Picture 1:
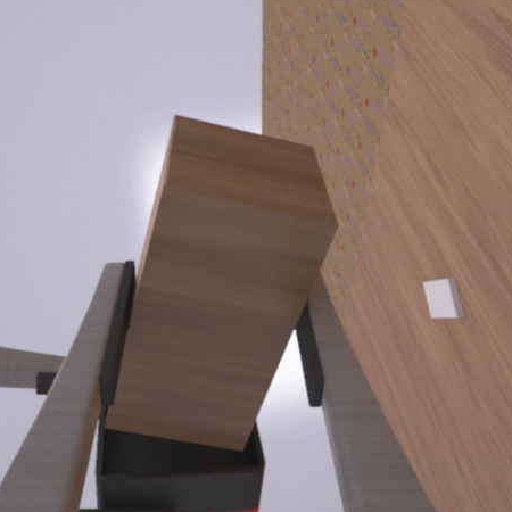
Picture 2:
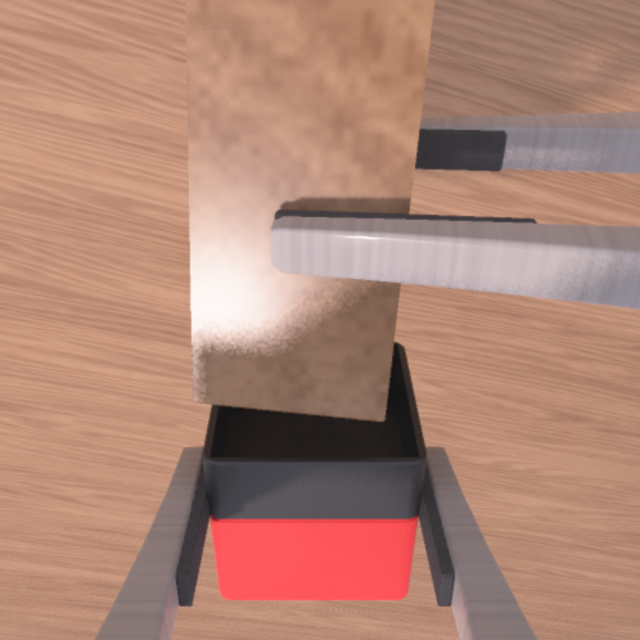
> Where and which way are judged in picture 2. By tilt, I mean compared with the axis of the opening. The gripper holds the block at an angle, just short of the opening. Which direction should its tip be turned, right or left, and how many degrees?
Right, 3 degrees

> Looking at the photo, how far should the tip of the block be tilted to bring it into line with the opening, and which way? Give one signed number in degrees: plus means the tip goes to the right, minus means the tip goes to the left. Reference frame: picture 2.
3°

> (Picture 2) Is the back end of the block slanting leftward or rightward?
It slants rightward.

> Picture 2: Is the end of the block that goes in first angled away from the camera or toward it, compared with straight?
toward

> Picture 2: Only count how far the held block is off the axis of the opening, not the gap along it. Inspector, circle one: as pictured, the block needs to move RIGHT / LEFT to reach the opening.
Right

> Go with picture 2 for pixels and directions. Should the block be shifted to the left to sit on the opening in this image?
No

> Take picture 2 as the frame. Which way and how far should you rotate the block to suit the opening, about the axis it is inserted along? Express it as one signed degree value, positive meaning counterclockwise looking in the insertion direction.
+6°

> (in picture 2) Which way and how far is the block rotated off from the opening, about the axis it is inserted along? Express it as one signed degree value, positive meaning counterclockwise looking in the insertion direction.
-6°

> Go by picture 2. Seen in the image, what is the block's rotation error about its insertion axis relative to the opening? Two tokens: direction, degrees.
clockwise 6
